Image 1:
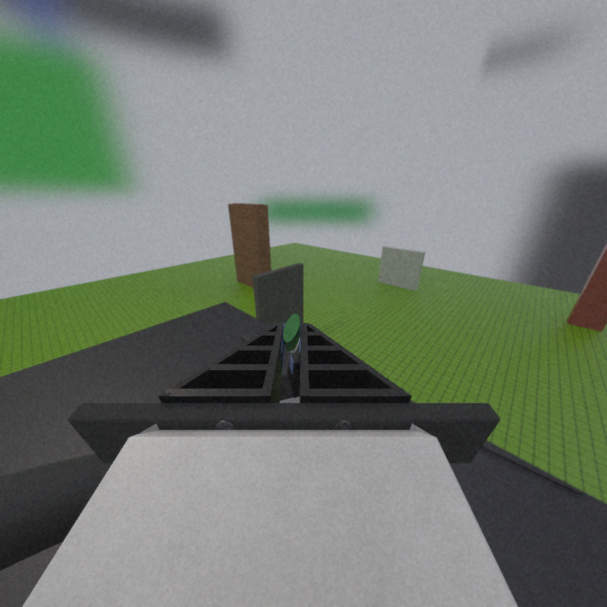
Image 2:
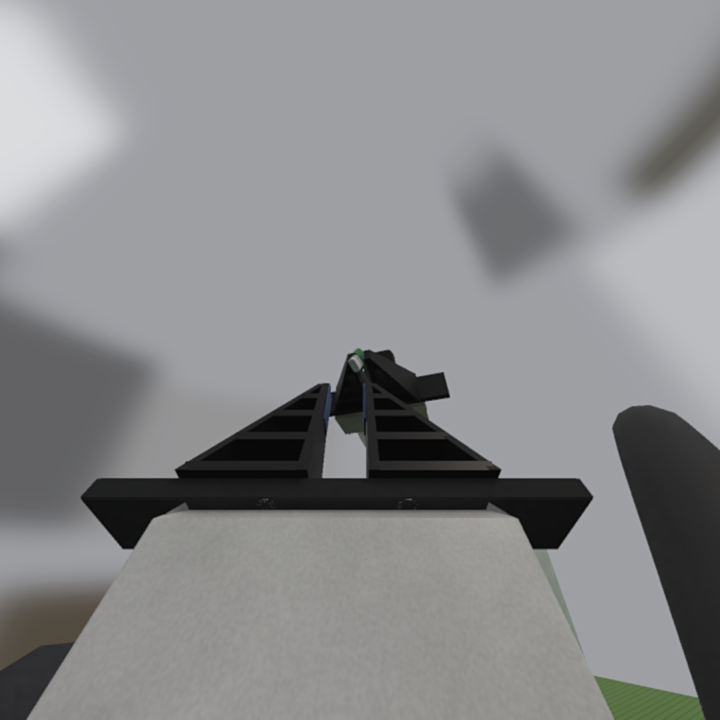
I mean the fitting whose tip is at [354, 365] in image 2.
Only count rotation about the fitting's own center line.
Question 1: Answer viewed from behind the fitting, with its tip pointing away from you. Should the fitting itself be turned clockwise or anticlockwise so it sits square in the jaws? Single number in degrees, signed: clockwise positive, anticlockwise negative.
-19
